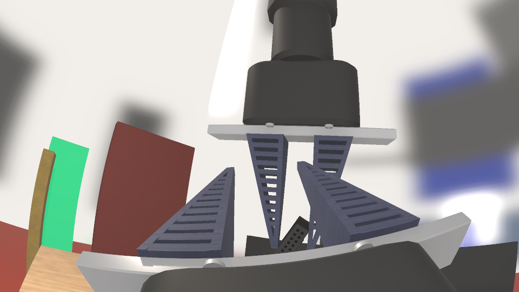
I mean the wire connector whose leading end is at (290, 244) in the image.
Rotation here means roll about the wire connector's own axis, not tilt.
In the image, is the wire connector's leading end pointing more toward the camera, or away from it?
toward
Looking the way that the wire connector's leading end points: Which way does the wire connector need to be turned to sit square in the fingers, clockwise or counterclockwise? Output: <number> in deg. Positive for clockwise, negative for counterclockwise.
30.2
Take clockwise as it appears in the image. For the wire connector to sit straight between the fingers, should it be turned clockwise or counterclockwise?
counterclockwise
